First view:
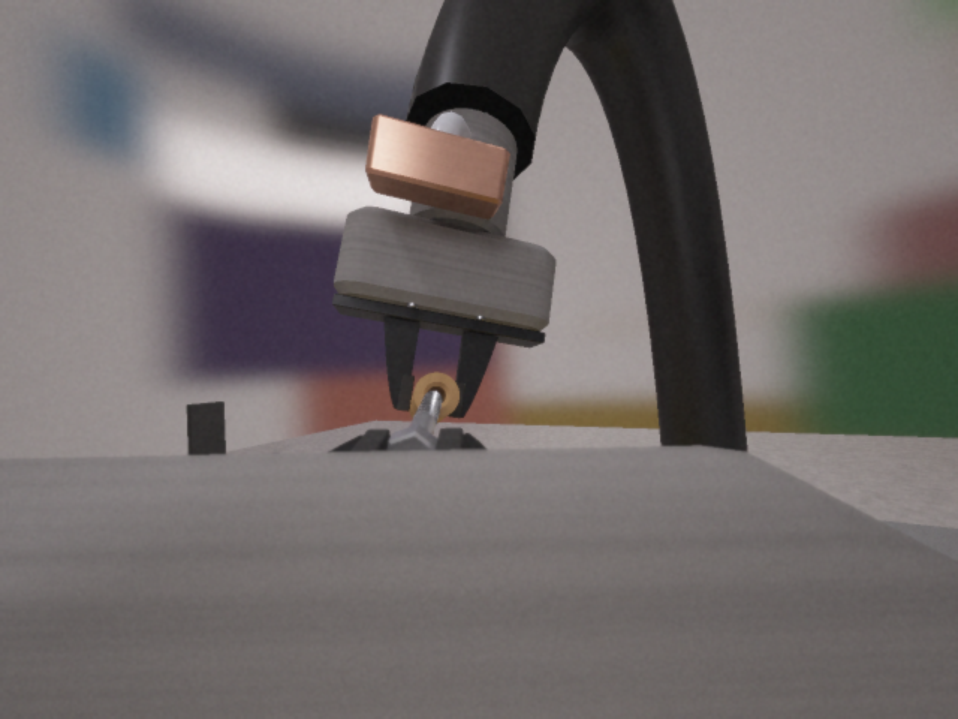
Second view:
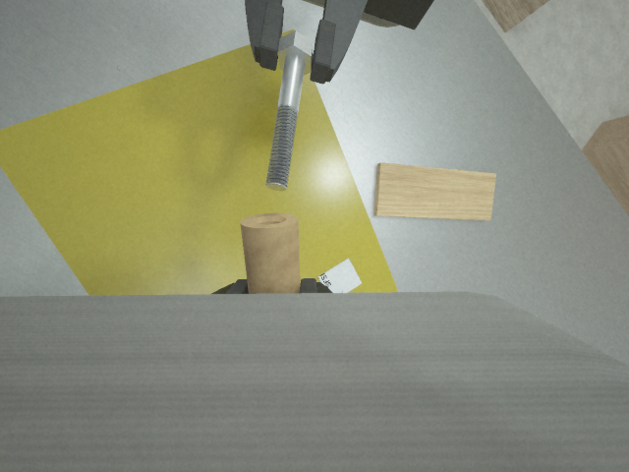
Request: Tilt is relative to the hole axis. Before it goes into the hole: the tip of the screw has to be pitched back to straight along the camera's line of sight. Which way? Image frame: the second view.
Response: Away from the lens

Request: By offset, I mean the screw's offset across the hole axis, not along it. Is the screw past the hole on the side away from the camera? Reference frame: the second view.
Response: Yes

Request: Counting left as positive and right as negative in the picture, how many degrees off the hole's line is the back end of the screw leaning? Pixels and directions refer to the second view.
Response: -12°

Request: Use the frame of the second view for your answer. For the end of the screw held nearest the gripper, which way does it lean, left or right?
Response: right

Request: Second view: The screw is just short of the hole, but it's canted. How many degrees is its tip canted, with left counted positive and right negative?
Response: +12°

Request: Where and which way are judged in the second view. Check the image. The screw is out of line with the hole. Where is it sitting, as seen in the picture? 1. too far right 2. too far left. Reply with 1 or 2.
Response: 1

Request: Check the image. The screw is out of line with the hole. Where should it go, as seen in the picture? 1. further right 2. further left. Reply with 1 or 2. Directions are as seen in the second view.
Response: 2

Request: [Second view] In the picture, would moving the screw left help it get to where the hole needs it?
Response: Yes
